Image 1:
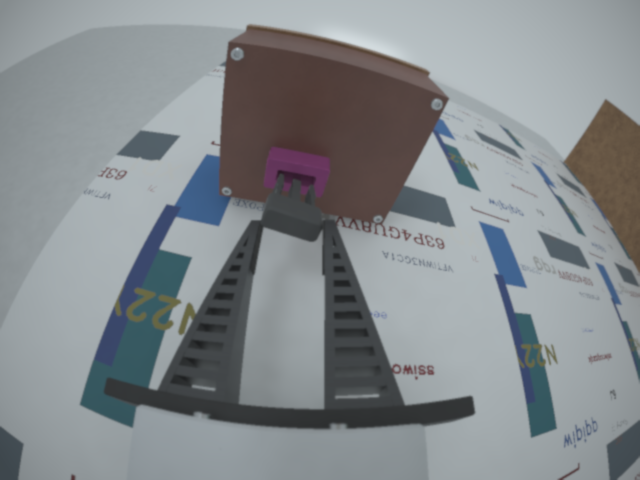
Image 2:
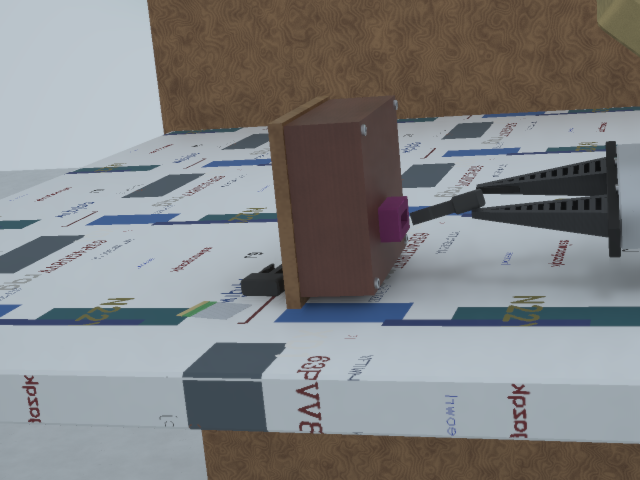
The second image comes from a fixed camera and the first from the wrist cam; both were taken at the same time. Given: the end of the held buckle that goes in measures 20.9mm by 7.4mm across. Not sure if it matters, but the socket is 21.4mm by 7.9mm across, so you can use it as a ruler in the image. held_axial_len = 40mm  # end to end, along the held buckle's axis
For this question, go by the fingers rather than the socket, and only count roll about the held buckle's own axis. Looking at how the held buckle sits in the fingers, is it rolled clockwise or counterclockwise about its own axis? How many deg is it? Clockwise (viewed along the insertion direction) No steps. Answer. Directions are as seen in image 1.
Clockwise, 23°
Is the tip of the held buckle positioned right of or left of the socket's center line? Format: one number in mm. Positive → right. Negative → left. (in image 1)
0.0
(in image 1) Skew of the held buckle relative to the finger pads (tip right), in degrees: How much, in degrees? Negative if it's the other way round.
-4
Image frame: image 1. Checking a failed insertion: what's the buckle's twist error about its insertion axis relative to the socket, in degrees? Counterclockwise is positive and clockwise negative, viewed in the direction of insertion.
-9°
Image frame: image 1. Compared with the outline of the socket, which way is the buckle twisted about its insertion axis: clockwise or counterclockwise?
It's twisted clockwise.
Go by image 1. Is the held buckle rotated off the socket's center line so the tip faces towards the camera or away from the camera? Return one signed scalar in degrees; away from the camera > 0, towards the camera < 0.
15
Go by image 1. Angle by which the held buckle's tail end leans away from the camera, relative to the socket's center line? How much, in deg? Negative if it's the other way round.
-15
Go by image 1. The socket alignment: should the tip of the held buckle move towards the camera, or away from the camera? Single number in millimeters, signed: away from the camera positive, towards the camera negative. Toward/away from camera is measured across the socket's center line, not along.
0.0
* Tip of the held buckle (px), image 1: (294, 185)
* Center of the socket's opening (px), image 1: (295, 178)
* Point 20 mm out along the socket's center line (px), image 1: (292, 203)
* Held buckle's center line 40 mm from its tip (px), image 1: (291, 225)
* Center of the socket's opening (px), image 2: (404, 218)
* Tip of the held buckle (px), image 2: (414, 218)
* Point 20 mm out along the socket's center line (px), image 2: (438, 217)
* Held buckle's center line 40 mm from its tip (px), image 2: (480, 197)
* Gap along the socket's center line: 6.1 mm
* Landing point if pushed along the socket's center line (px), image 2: (404, 218)
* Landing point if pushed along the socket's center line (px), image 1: (295, 178)
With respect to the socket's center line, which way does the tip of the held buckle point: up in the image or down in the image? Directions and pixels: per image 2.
Down
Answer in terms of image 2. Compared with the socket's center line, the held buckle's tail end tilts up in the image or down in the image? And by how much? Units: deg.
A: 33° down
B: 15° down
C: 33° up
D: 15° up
D
